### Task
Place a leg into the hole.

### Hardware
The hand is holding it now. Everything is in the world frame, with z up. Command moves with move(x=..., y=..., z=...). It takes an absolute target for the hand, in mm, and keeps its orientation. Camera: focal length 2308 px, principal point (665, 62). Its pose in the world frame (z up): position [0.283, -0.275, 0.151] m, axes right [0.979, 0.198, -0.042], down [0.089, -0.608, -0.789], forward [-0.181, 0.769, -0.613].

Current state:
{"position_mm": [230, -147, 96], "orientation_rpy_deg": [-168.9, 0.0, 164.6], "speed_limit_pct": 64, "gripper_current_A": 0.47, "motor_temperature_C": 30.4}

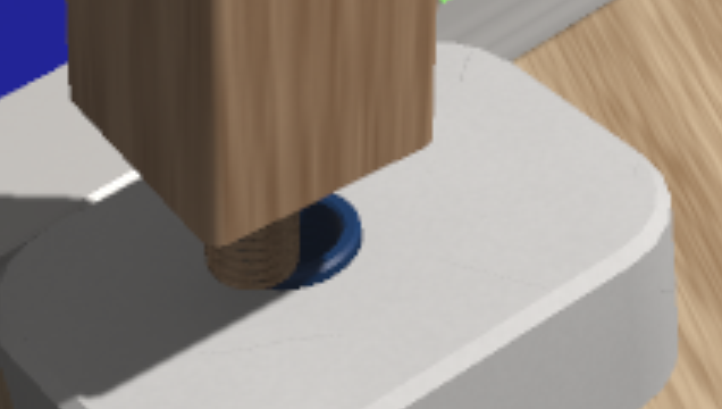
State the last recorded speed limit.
64%

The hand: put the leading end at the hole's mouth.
move(x=232, y=-142, z=95)
